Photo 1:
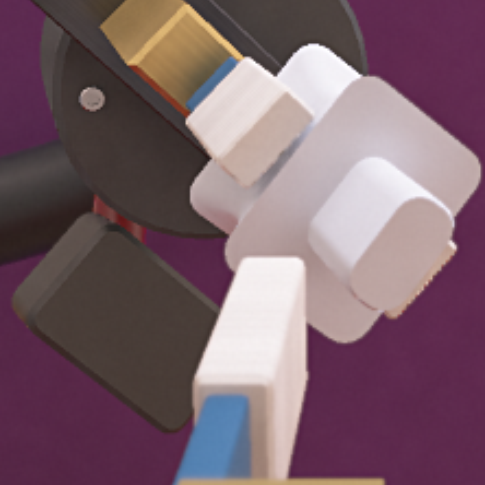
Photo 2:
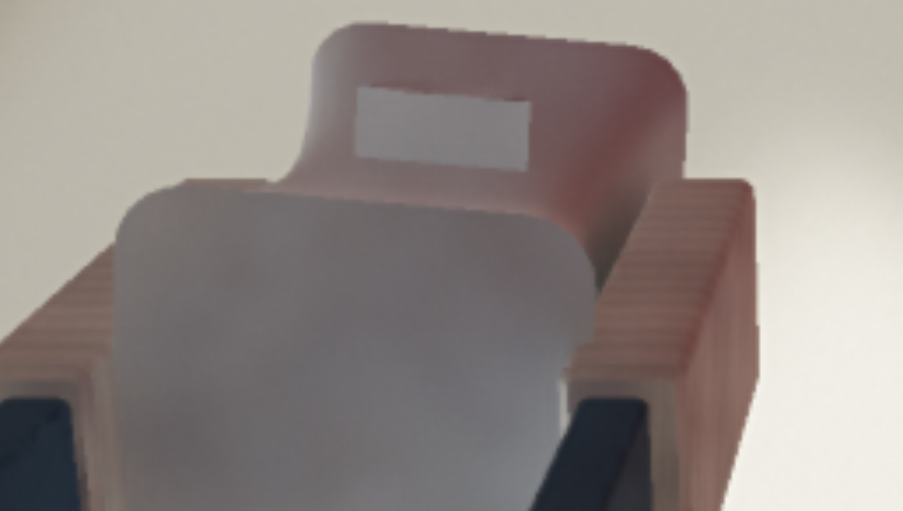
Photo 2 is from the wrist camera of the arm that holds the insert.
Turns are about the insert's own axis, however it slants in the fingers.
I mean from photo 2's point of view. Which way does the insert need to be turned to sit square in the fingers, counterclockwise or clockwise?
counterclockwise

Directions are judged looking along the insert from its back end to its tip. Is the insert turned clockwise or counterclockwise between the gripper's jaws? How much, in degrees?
5° clockwise

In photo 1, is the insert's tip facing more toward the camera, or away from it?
toward
